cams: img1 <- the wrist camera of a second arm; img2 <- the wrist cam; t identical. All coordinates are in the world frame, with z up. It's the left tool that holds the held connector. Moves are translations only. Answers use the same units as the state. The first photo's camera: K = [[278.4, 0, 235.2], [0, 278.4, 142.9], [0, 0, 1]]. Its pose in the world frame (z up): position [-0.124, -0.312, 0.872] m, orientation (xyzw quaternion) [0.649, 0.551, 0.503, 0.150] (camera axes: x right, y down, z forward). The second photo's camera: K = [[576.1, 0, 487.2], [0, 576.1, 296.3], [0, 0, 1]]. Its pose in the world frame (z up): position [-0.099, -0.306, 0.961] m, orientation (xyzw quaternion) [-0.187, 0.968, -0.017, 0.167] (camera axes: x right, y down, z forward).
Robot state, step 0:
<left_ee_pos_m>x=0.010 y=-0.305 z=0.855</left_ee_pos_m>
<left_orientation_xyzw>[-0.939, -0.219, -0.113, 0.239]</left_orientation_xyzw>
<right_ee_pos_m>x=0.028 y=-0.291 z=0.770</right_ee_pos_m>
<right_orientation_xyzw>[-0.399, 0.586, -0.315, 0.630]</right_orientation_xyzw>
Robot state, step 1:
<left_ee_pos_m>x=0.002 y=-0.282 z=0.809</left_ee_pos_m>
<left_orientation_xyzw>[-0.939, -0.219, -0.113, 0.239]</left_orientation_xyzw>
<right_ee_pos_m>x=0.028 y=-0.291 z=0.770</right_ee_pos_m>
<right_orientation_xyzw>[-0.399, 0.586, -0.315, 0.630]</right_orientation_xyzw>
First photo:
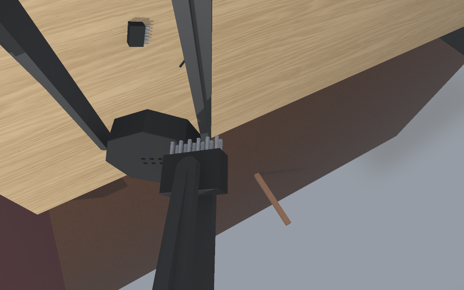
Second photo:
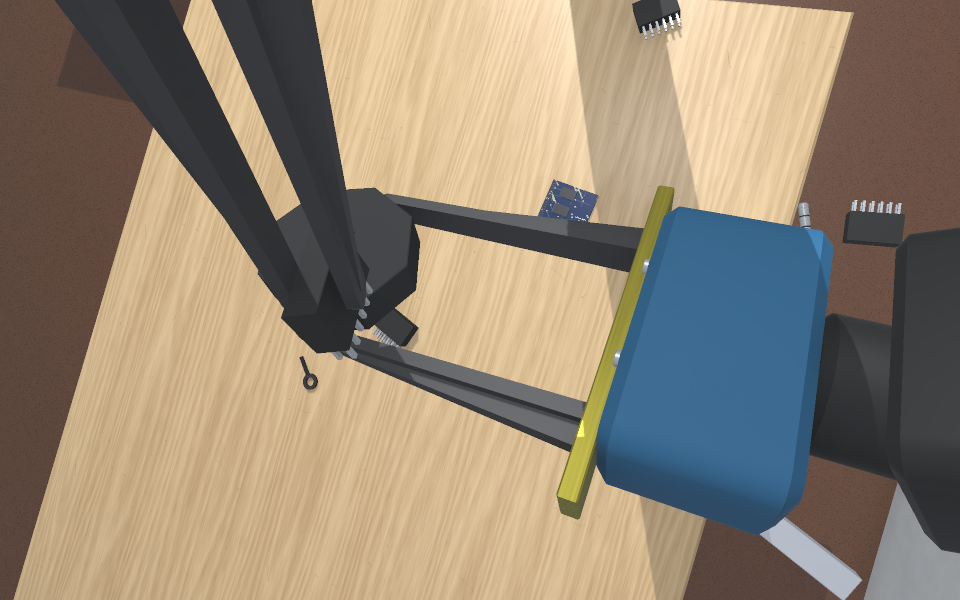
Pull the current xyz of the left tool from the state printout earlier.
x=0.002 y=-0.282 z=0.809
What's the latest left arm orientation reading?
[-0.939, -0.219, -0.113, 0.239]
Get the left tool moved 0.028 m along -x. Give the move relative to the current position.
x=-0.028 y=0.000 z=0.000
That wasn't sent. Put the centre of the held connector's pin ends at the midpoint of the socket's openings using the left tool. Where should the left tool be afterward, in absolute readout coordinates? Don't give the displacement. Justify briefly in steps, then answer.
Now at x=0.002 y=-0.282 z=0.809
Move by x=0.028 y=-0.015 z=-0.012
x: 0.002 + 0.028 = 0.030
y: -0.282 - 0.015 = -0.297
z: 0.809 - 0.012 = 0.797
Answer: x=0.030 y=-0.297 z=0.797
